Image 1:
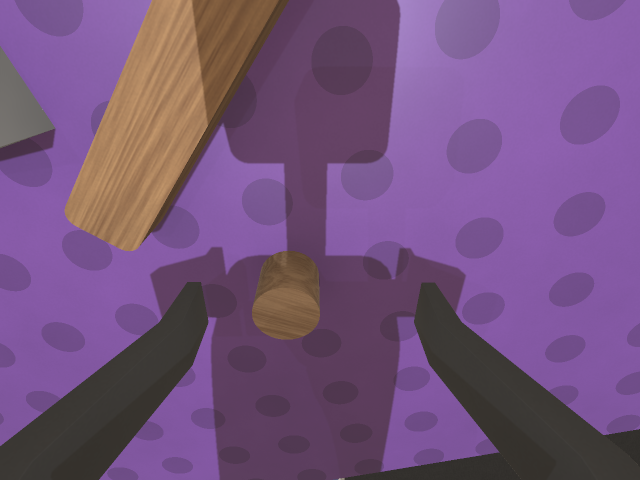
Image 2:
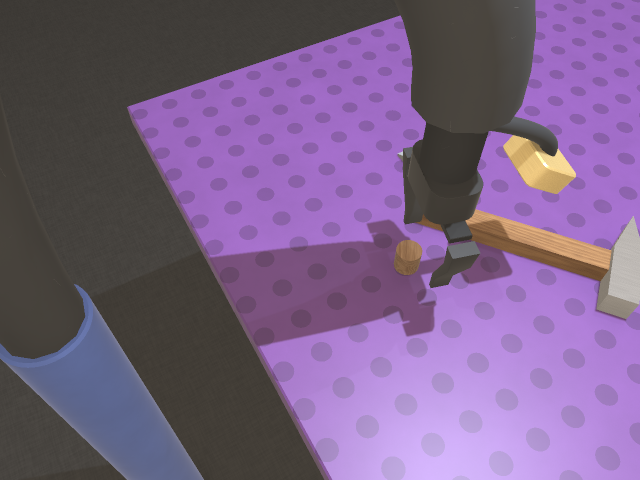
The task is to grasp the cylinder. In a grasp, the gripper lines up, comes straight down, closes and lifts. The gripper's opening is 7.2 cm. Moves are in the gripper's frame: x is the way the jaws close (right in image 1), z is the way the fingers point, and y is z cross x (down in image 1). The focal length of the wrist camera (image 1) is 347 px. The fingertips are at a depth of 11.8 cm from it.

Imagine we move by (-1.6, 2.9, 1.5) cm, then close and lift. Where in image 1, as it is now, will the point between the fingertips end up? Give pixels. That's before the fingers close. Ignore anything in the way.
(273, 333)

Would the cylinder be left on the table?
Yes

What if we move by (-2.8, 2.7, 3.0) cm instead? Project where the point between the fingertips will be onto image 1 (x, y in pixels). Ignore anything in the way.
(248, 305)

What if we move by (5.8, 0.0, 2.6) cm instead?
(454, 261)

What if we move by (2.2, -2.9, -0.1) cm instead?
(387, 229)

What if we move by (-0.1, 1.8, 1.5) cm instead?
(308, 313)

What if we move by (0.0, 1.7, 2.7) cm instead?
(312, 293)

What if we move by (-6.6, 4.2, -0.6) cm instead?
(137, 398)

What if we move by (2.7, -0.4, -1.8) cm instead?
(402, 333)

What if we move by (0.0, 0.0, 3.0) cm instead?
(312, 255)
